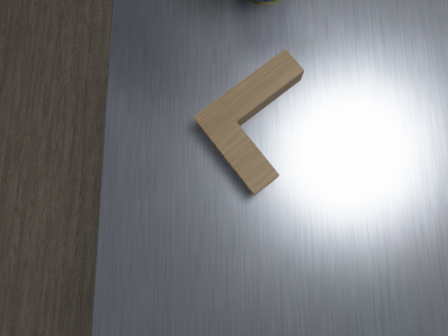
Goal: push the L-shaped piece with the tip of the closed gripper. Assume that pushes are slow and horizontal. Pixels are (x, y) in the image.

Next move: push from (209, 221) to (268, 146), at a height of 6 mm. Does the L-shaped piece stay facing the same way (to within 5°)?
No.
